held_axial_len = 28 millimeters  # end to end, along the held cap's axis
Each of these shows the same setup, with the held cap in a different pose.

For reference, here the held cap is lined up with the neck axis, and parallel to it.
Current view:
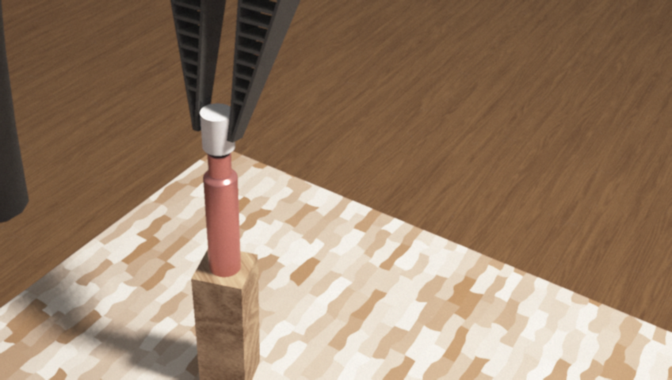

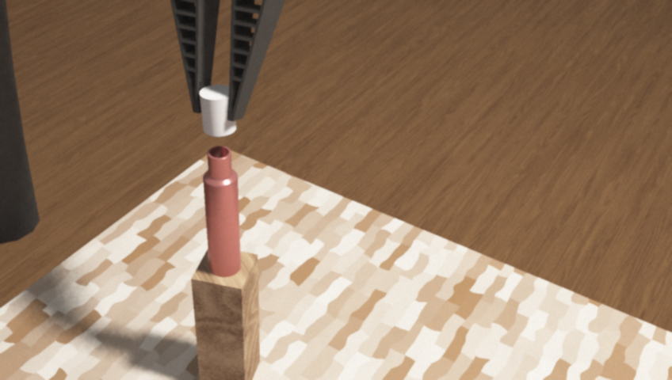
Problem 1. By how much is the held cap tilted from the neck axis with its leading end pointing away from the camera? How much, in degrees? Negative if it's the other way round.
-5
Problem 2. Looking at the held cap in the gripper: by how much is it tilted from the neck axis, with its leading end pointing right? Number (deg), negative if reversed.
2
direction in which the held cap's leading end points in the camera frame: [0.01, 0.84, 0.55]

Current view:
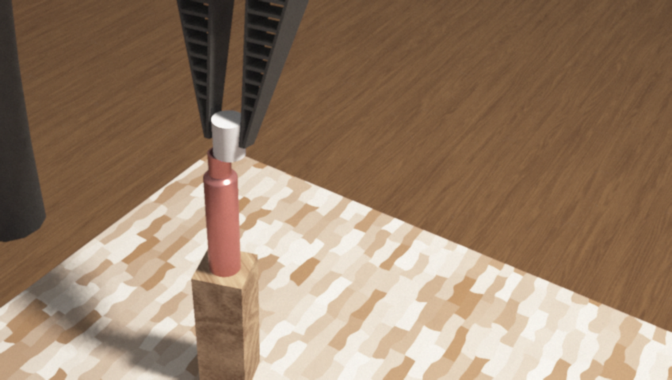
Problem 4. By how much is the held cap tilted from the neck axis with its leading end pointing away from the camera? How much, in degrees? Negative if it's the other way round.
0
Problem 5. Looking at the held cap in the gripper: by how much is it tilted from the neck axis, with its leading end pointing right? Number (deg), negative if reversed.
0
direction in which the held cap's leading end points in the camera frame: [-0.04, 0.79, 0.61]
